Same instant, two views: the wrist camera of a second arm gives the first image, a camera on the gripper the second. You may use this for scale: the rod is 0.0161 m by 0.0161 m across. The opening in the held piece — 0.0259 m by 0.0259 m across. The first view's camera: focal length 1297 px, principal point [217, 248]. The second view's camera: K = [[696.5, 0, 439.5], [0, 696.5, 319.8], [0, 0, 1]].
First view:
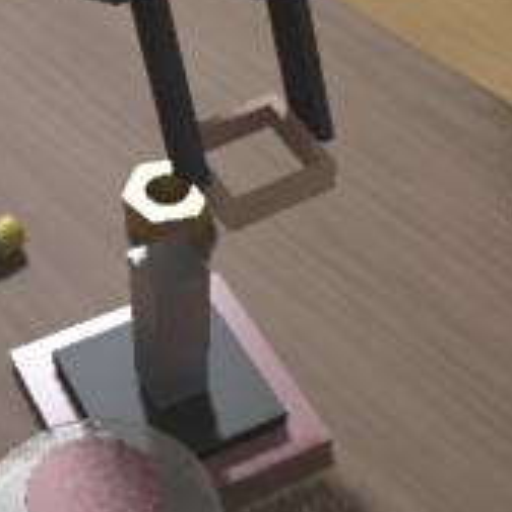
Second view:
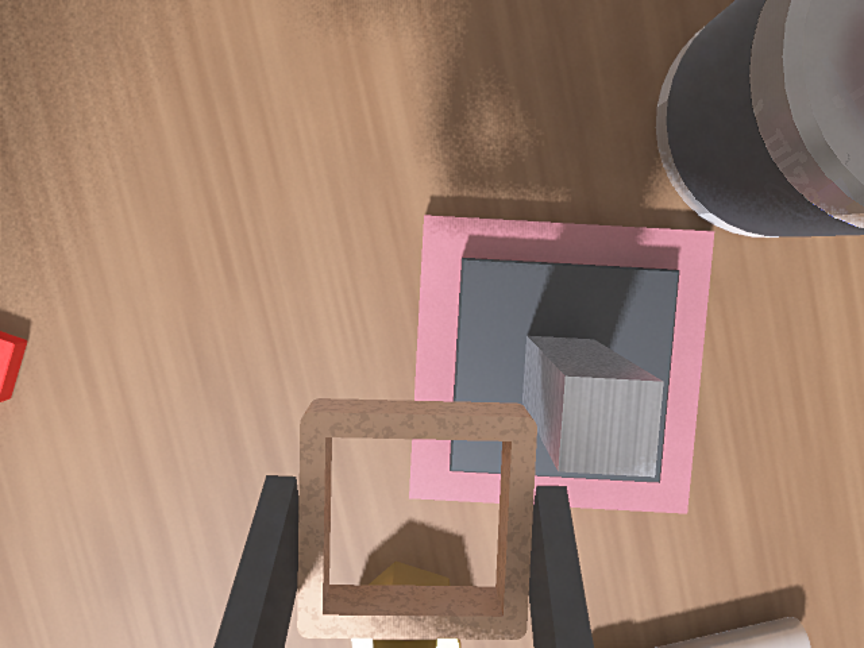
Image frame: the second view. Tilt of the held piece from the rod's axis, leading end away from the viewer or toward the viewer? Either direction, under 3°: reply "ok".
ok

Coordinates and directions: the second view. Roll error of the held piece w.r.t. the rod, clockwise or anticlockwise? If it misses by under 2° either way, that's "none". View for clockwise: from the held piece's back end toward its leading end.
none

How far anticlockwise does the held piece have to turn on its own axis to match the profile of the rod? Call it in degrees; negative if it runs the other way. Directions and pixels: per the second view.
-1.2

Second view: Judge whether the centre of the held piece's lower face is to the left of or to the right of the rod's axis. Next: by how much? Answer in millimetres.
33 mm left

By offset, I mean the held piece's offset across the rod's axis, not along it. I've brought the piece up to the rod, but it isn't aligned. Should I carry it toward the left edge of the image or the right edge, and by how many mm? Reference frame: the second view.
The right edge, 33 mm

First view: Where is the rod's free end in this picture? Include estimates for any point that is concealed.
[169, 262]

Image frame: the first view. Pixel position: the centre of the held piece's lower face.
[252, 172]

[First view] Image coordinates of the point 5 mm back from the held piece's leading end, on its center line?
[252, 159]

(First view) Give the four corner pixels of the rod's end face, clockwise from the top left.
[128, 252], [182, 231], [210, 272], [154, 293]

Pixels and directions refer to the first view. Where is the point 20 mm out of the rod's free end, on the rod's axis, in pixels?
[167, 209]

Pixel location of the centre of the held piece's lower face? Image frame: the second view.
[415, 505]

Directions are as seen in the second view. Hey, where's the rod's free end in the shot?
[610, 427]

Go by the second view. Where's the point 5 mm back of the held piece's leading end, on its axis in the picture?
[416, 518]

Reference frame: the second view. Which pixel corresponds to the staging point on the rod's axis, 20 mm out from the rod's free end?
[645, 464]

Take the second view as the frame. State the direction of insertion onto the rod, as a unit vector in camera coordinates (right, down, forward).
[0.00, -0.11, 0.99]

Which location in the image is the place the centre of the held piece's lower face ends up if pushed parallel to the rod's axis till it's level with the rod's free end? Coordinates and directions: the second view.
[417, 485]

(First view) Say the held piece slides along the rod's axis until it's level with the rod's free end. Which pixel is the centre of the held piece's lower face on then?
[251, 195]

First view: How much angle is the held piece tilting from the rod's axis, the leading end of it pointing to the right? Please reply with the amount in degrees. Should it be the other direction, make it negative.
2.5
